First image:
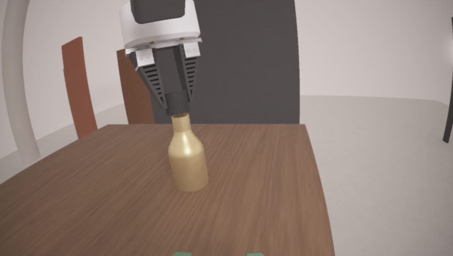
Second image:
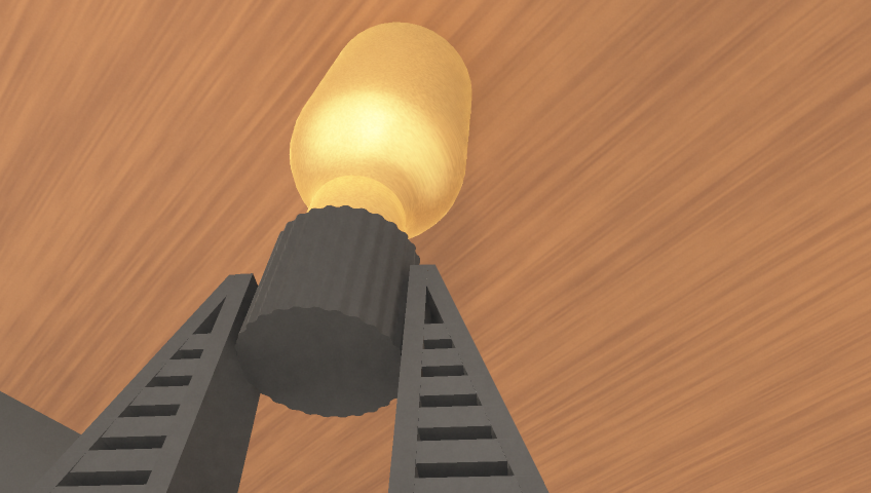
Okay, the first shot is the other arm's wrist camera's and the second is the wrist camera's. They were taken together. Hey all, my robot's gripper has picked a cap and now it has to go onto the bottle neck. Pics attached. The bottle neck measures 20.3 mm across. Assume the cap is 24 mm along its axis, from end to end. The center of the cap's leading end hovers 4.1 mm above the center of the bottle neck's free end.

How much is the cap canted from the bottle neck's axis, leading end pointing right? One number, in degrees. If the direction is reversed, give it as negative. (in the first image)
2.1

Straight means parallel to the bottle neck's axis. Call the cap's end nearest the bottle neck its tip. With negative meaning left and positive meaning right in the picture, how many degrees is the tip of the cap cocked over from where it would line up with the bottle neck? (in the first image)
2.1°

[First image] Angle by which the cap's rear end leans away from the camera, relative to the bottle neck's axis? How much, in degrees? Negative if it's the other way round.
6.1

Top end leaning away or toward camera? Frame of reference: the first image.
away

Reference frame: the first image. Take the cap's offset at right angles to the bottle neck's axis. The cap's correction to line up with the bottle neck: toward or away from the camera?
Away
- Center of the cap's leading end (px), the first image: (178, 112)
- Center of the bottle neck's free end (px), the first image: (180, 115)
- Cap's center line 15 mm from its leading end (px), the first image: (175, 99)
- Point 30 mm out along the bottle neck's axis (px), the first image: (176, 89)
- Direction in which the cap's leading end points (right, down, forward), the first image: [0.15, 0.96, 0.23]
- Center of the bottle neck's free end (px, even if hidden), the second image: (341, 264)
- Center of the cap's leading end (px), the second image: (348, 263)
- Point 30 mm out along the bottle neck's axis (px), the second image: (301, 380)
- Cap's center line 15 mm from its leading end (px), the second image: (332, 324)
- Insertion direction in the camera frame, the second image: [0.08, -0.56, 0.83]
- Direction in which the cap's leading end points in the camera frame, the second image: [0.07, -0.65, 0.76]
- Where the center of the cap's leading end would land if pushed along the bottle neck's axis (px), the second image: (352, 250)
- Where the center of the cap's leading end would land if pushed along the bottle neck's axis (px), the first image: (178, 116)

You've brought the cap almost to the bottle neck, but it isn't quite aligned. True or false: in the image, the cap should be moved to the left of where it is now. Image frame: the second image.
True

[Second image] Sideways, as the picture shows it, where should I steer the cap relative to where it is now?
Further left
